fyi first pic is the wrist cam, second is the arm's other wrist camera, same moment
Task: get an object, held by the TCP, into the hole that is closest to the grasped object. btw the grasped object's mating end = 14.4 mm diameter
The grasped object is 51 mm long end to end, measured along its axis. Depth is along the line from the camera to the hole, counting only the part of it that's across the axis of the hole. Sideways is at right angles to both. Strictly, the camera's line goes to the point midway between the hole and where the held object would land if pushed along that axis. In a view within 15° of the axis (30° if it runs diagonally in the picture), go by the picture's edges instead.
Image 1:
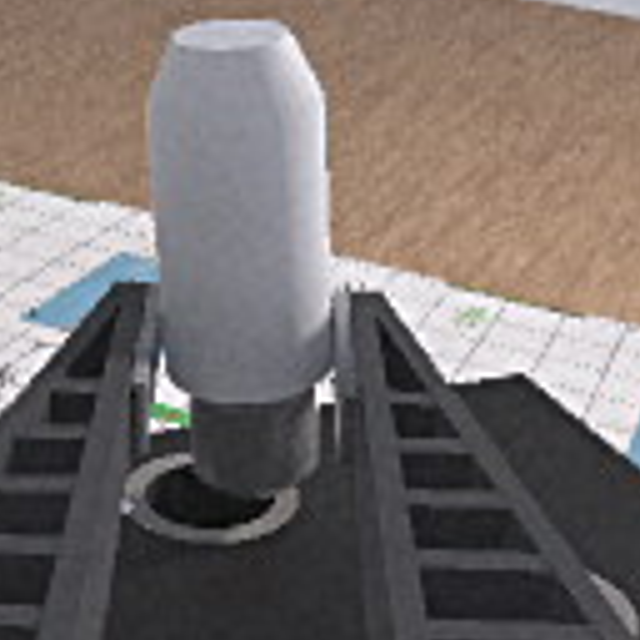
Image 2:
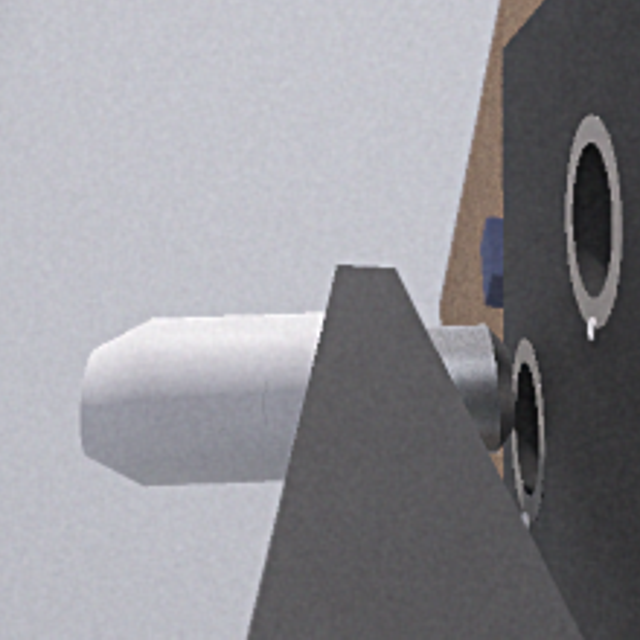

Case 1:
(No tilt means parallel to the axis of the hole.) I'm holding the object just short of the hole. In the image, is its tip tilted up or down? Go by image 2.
Up
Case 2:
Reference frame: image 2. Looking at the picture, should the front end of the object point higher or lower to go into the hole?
lower
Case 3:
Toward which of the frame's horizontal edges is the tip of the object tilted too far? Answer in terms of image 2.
Toward the top edge
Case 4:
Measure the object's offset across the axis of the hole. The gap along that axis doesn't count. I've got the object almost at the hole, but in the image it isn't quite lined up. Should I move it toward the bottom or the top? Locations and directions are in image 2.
bottom
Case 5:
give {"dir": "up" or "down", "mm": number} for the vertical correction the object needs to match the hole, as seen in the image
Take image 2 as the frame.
{"dir": "down", "mm": 4.4}
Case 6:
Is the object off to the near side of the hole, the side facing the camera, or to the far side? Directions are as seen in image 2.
near
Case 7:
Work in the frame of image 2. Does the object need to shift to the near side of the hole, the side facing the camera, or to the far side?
far
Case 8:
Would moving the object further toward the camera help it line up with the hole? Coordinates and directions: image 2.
No
